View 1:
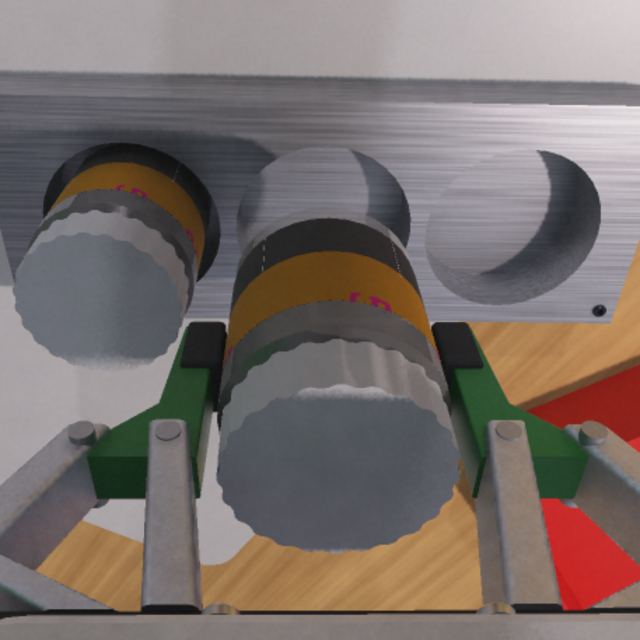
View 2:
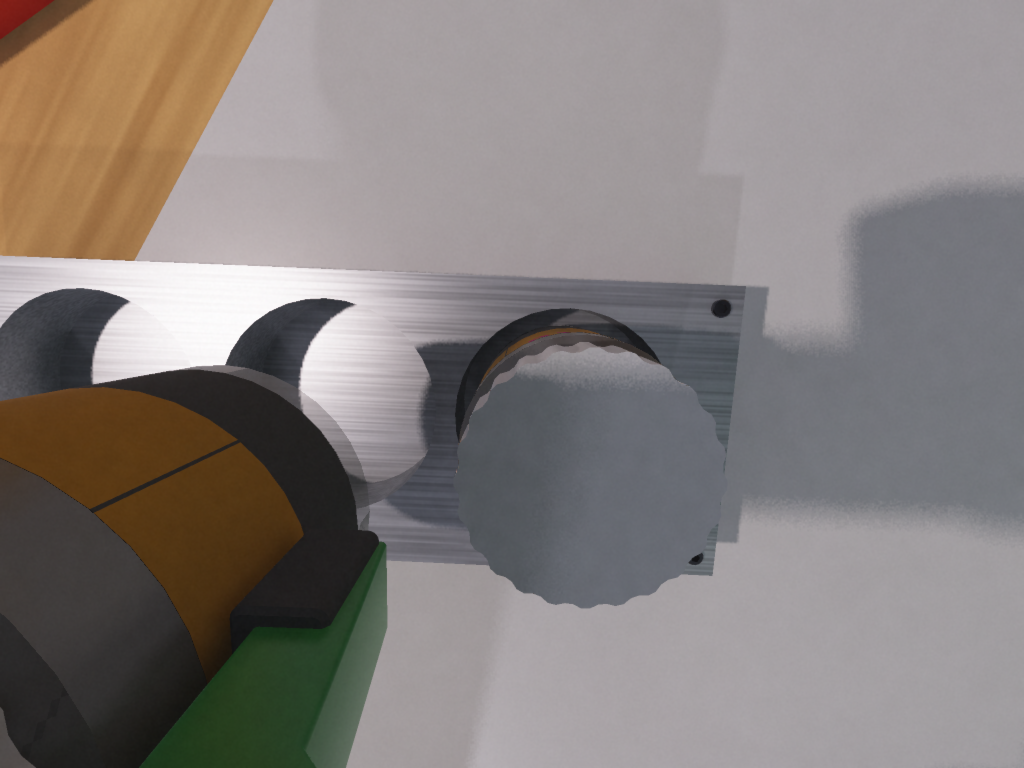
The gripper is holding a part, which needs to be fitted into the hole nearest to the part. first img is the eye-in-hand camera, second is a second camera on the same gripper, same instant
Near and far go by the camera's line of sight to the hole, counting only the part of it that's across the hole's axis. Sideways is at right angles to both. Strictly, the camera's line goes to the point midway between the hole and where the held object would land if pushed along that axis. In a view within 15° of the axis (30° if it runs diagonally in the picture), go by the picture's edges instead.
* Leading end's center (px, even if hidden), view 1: (323, 284)
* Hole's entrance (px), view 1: (323, 230)
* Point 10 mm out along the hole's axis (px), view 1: (324, 245)
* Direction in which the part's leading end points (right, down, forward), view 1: [-0.01, -0.57, 0.82]
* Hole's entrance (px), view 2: (327, 408)
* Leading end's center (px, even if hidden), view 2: (237, 499)
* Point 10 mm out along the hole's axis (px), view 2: (310, 417)
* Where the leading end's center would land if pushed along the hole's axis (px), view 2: (335, 433)
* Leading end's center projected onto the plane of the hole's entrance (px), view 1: (318, 211)

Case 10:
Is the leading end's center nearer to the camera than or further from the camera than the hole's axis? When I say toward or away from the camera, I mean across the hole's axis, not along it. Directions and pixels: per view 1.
Nearer

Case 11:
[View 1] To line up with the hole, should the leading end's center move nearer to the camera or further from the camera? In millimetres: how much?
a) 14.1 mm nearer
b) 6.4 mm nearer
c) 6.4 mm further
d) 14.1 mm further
c

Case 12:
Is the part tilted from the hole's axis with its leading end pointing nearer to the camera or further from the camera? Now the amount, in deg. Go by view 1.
0 deg

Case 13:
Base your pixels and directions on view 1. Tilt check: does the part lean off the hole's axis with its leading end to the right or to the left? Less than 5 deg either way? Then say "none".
none
